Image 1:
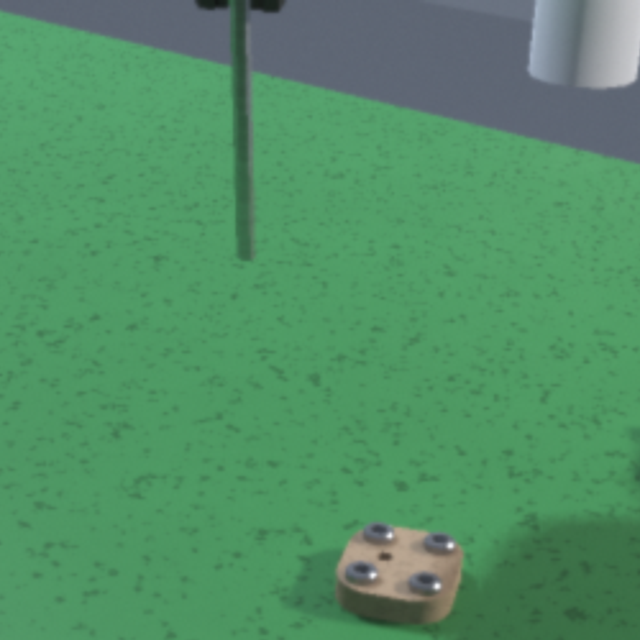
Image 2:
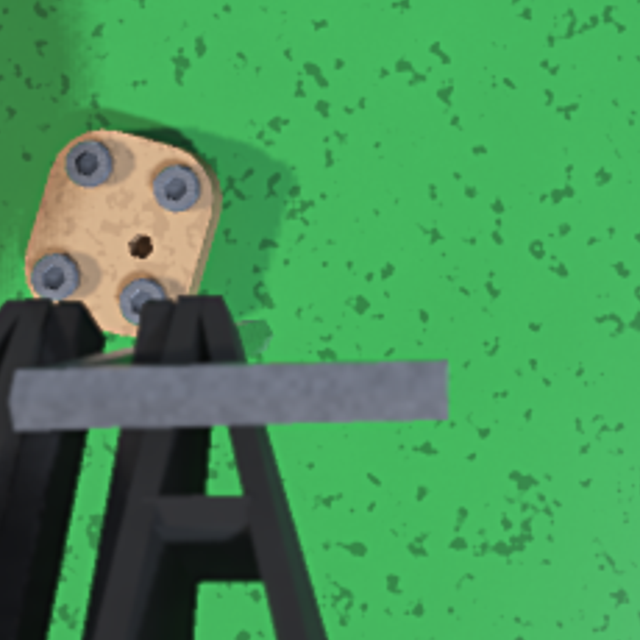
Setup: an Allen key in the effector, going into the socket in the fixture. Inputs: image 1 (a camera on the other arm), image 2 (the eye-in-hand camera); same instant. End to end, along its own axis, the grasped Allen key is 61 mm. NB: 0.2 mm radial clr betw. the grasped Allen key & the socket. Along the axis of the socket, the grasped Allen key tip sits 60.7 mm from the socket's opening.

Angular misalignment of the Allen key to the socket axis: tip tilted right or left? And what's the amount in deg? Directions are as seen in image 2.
Left, 2 degrees

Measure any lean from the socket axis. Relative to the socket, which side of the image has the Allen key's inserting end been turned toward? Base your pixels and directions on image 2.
Left

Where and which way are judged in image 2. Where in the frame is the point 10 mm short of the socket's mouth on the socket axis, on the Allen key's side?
(118, 249)

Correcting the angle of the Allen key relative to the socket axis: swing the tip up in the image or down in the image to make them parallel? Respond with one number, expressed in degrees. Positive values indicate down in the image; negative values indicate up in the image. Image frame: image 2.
-3

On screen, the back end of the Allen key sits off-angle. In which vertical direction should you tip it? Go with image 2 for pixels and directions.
Down

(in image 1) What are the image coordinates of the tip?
(246, 258)

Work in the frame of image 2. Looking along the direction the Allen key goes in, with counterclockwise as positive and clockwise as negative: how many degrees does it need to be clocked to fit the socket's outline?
-17°

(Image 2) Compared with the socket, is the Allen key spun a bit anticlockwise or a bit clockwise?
anticlockwise

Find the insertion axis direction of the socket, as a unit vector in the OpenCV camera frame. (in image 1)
[-0.04, 0.83, 0.55]

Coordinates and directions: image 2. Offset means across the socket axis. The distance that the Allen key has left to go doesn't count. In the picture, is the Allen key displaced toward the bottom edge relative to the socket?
Yes

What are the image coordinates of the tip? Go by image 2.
(256, 335)

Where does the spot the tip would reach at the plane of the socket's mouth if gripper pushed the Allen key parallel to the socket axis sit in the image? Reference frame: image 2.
(347, 289)

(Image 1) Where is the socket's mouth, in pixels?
(384, 556)

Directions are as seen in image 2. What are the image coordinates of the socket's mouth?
(140, 246)

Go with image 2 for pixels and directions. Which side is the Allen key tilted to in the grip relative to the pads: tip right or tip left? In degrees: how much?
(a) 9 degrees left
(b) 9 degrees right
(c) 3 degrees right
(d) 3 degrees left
d

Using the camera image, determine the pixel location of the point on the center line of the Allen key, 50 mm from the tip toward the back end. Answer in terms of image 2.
(104, 382)

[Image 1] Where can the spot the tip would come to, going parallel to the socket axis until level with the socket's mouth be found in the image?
(242, 538)

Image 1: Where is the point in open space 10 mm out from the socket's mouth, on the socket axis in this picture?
(387, 514)

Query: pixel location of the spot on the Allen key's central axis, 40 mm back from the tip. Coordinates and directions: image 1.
(240, 32)

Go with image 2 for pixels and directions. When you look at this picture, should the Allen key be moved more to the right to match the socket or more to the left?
left

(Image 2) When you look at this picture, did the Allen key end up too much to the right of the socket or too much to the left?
right

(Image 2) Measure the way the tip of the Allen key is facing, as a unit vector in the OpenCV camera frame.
[-0.01, 0.12, 0.99]
